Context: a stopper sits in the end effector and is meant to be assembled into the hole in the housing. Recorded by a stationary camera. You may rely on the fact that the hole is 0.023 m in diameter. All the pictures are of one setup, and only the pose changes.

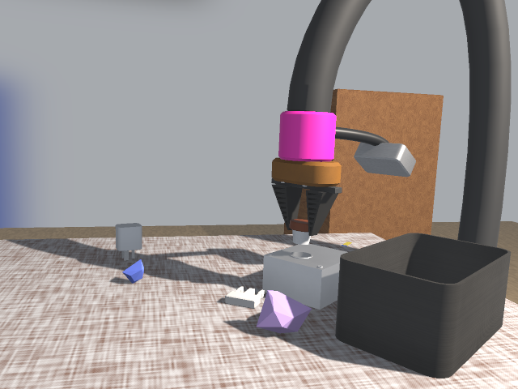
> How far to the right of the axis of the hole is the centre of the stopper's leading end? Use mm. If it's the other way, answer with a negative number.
-1.1
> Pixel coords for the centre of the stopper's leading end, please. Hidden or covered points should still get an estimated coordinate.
[300, 243]
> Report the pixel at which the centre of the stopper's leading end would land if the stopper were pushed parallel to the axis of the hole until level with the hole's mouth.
[300, 254]
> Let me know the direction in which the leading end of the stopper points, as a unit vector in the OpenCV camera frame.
[-0.10, 0.99, 0.11]
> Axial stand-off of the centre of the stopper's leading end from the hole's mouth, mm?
14.1 mm

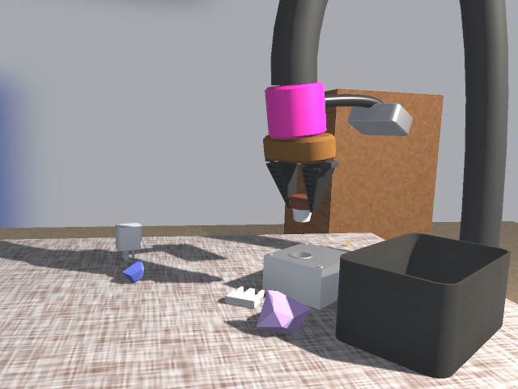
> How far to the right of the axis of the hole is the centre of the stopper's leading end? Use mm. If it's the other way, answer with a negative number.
-1.5
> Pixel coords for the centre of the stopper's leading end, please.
[301, 219]
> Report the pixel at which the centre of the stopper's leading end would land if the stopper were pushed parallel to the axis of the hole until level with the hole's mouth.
[299, 256]
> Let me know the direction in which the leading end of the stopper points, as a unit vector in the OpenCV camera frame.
[-0.03, 0.95, 0.30]
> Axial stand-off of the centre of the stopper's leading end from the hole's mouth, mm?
43.2 mm

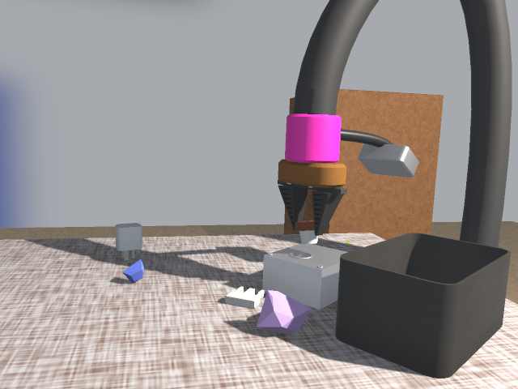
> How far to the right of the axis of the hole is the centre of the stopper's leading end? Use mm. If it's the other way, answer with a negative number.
9.0
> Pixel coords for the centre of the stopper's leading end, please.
[309, 243]
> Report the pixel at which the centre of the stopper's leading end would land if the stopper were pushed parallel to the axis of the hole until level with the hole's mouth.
[309, 252]
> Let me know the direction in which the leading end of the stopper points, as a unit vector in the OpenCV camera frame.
[0.06, 1.00, 0.00]
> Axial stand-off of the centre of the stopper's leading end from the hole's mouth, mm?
12.0 mm

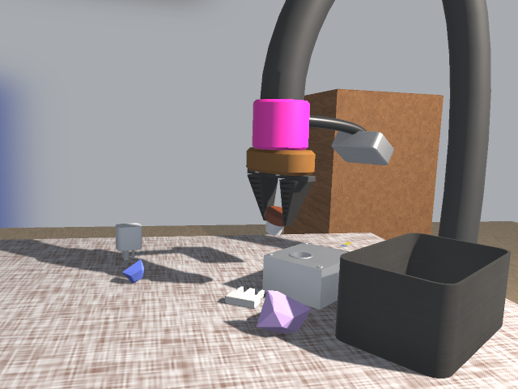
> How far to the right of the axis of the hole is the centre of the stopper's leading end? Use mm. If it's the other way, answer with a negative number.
-34.1
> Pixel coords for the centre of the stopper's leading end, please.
[272, 231]
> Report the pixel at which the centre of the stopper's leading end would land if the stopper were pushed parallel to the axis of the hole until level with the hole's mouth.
[272, 253]
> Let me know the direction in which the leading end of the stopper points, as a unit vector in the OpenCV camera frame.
[-0.26, 0.87, 0.42]
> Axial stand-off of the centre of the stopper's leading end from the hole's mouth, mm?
26.6 mm

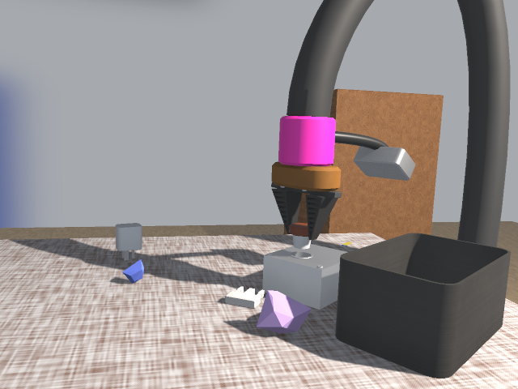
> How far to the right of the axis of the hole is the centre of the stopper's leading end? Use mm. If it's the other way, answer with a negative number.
0.0
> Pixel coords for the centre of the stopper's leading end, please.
[301, 246]
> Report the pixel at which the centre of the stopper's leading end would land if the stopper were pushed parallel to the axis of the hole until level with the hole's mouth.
[301, 254]
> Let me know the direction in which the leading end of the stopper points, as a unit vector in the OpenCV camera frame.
[-0.04, 0.99, 0.14]
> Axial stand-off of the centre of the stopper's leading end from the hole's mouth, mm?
9.0 mm

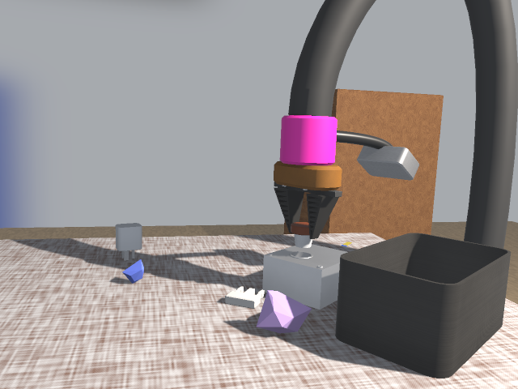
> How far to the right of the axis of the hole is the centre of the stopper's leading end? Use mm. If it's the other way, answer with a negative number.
1.7
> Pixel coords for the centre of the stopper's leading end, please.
[303, 246]
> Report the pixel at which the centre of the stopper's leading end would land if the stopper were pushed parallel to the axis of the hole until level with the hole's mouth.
[302, 254]
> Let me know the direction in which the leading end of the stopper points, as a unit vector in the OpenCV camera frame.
[-0.04, 0.99, 0.14]
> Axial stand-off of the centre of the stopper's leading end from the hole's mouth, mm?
9.9 mm

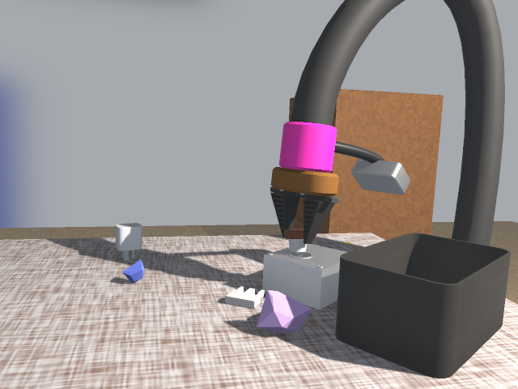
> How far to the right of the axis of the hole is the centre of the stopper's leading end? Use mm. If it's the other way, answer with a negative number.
-3.9
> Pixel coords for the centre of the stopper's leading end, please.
[298, 251]
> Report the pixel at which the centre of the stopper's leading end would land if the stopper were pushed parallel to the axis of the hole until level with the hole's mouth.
[298, 252]
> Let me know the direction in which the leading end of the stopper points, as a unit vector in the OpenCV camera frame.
[0.03, 1.00, 0.00]
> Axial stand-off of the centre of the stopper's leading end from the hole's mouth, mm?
1.6 mm

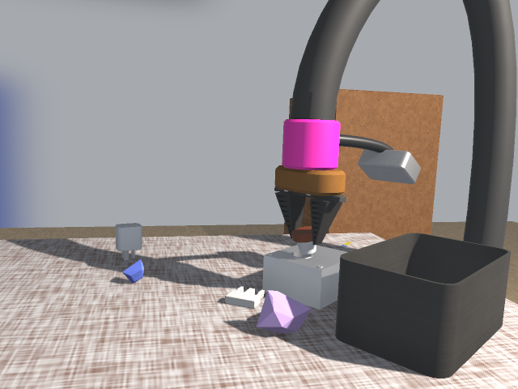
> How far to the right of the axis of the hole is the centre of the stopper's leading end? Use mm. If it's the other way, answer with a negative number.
7.6
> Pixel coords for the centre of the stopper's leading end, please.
[308, 251]
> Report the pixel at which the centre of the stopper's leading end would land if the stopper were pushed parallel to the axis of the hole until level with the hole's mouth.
[307, 256]
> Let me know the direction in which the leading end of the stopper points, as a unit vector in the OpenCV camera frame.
[0.16, 0.96, 0.21]
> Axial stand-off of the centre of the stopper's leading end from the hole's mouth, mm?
6.2 mm
